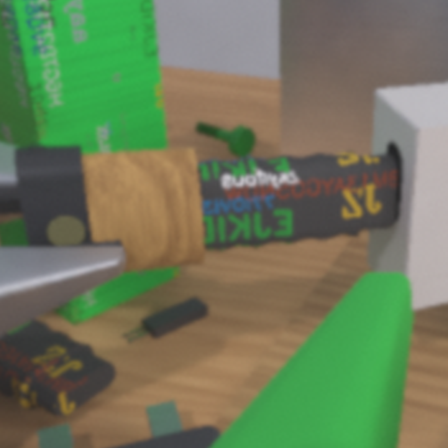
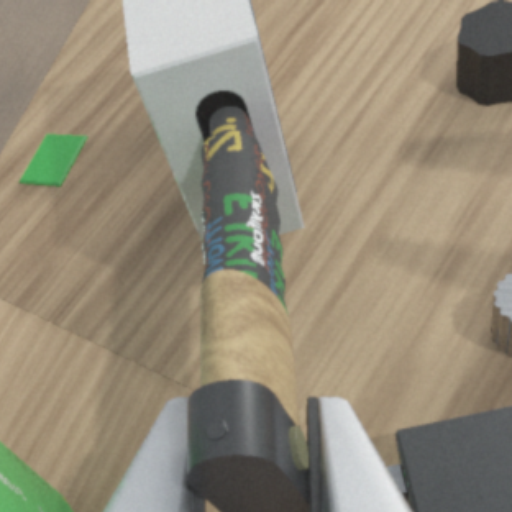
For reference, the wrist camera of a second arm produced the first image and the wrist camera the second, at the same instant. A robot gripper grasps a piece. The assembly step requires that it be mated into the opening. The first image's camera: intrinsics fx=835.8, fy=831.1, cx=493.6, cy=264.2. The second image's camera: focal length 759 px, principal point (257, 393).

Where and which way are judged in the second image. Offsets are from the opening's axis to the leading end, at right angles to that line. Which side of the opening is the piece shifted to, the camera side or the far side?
The far side, 1 mm.
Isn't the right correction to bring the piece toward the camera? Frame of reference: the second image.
Yes
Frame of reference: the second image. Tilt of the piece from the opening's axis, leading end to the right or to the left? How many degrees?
right, 6.5°
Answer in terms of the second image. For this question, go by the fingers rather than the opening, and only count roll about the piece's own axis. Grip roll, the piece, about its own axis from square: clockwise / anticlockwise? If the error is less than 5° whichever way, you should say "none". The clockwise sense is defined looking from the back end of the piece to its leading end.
anticlockwise
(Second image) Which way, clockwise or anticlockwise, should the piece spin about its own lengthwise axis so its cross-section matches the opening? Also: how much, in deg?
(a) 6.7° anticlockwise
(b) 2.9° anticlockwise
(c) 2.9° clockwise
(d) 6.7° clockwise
d
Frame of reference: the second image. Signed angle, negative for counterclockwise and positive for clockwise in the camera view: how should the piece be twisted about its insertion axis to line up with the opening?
6.7°
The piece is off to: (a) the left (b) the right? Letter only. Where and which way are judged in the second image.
b
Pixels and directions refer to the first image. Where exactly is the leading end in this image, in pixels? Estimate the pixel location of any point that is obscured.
(391, 191)
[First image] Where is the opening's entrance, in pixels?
(393, 182)
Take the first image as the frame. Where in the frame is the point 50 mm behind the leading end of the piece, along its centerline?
(161, 210)
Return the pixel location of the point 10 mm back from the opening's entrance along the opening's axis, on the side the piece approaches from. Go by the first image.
(352, 188)
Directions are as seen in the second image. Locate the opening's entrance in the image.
(228, 135)
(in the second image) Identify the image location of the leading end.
(239, 142)
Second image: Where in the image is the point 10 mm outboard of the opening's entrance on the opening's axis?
(235, 170)
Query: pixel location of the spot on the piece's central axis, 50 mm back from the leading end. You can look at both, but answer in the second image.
(249, 355)
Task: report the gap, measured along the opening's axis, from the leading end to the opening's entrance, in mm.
1 mm
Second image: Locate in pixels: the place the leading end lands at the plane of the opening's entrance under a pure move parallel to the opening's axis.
(238, 138)
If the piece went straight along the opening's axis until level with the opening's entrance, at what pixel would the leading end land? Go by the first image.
(395, 190)
